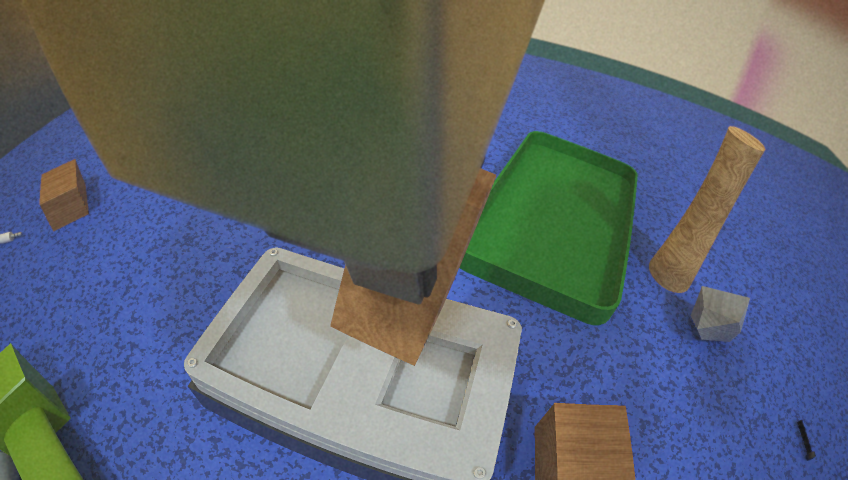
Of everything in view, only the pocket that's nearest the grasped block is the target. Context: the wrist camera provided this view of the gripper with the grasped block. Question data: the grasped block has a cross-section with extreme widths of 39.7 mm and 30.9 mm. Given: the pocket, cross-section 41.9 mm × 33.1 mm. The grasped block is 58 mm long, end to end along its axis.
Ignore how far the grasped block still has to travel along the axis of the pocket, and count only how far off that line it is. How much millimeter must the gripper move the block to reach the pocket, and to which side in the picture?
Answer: 19.4 mm to the right

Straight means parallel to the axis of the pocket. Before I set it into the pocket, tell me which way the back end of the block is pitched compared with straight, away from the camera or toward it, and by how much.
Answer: Away from the camera by 16.8°

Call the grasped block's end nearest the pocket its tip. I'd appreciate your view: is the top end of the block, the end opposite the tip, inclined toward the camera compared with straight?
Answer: No

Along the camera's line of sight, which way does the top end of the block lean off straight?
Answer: Away from the camera

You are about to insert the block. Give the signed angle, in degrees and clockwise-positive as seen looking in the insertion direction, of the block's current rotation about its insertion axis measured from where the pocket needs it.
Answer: +3.1°

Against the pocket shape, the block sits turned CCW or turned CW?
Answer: CW

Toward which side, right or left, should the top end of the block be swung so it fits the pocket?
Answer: left

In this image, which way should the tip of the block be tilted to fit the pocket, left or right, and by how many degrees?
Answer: Right, 10.8 degrees

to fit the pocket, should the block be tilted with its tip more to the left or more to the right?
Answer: right
